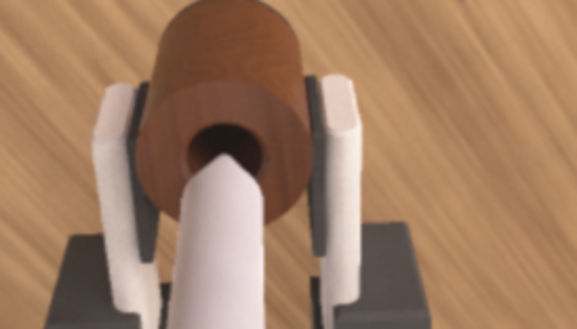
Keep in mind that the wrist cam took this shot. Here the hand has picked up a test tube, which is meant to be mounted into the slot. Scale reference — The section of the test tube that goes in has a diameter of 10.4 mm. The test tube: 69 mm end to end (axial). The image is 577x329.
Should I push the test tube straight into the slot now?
Yes. It's lined up and straight, so push it straight in.
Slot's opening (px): (224, 160)
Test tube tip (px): (224, 163)
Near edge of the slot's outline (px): (226, 126)
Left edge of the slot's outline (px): (185, 158)
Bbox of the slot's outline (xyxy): [185, 126, 262, 193]
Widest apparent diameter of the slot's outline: 77 px
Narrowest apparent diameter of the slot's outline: 66 px
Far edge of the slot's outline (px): (222, 193)
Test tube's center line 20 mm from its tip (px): (219, 250)
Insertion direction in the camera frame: [-0.01, -0.41, 0.91]
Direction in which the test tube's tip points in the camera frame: [-0.01, -0.41, 0.91]
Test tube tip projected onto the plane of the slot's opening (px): (224, 160)
